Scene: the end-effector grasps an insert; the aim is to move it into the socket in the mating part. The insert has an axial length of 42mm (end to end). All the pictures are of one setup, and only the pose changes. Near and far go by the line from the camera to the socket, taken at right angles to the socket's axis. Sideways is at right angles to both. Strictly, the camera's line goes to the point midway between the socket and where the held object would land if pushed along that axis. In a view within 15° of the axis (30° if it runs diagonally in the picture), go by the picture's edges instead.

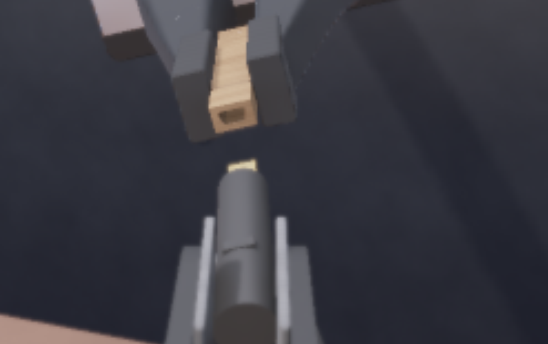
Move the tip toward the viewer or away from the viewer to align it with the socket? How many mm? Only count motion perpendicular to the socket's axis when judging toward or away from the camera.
Toward, 0.7 mm
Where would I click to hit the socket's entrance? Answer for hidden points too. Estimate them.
[232, 116]

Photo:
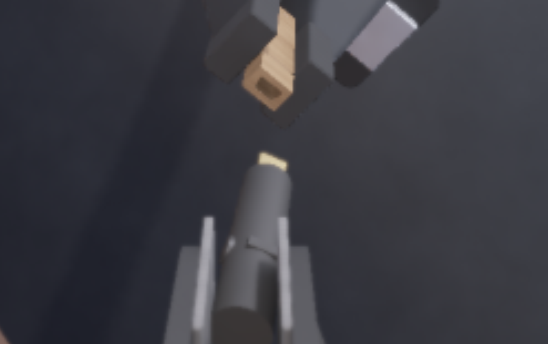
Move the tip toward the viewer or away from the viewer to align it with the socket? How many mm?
Toward, 3.8 mm
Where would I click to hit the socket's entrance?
[267, 89]

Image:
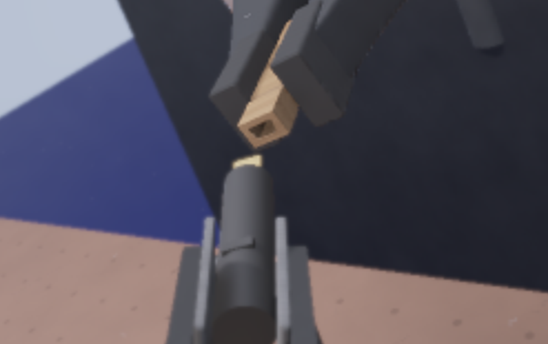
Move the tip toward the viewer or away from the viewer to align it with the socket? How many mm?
Away, 1.2 mm
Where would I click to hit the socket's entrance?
[263, 129]

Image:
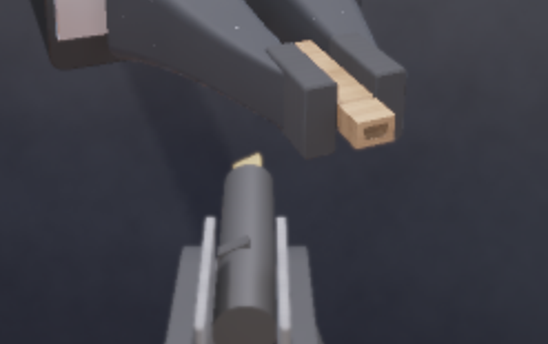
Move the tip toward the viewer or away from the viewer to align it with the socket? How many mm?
Away, 20.0 mm
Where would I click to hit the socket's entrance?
[375, 132]

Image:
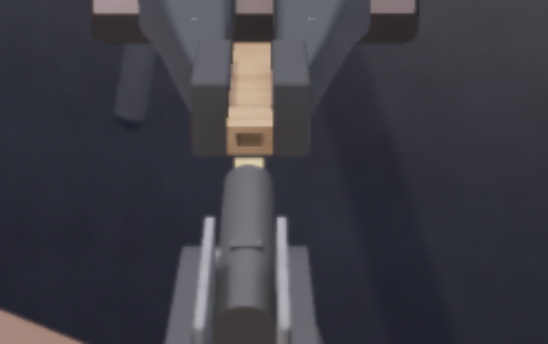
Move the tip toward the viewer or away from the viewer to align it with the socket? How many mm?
0.0 mm
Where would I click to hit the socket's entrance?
[250, 140]
